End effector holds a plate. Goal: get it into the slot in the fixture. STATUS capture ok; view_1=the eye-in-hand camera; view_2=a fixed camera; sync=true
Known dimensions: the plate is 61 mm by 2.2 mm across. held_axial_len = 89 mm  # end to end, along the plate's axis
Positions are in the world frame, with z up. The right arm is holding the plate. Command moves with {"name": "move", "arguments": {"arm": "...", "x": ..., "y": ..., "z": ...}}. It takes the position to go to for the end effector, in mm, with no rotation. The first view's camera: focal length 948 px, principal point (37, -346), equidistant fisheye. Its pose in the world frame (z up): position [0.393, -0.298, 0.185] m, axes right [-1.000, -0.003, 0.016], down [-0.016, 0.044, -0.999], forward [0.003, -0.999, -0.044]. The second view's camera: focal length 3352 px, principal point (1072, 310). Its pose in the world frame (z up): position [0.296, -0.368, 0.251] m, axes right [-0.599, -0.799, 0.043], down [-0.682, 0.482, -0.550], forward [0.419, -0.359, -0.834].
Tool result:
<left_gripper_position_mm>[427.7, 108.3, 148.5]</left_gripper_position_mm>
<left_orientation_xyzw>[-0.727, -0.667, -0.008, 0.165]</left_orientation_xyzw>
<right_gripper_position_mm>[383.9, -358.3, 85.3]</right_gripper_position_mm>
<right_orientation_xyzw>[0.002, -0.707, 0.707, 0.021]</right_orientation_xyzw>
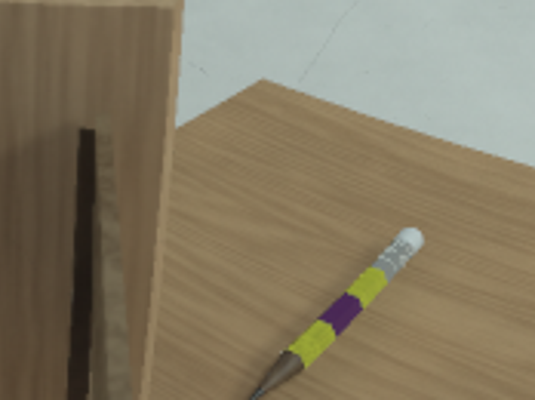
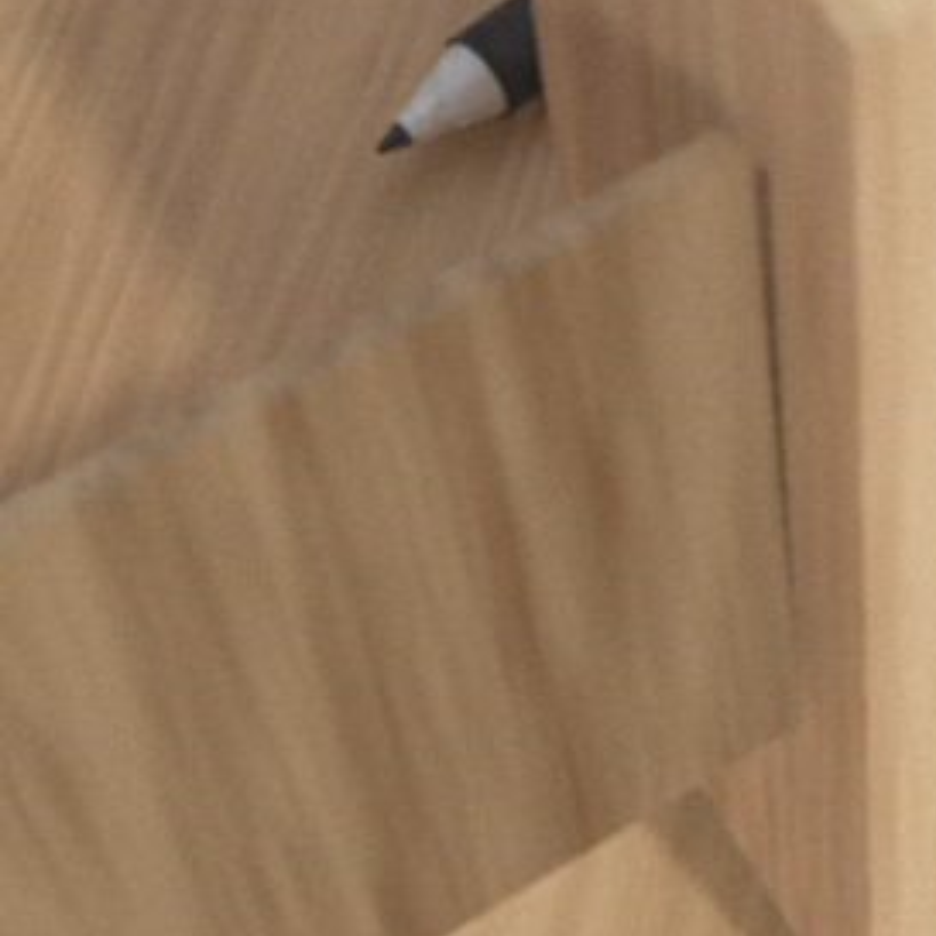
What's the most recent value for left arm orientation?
[-0.727, -0.667, -0.008, 0.165]
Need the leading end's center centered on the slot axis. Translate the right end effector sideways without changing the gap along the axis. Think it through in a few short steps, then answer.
Now at [383.9, -358.3, 85.3]
Move by [2.5, -0.2, -4.5]
x: 383.9 + 2.5 = 386.4
y: -358.3 - 0.2 = -358.5
z: 85.3 - 4.5 = 80.8
So: {"name": "move", "arguments": {"arm": "right", "x": 386.4, "y": -358.5, "z": 80.8}}
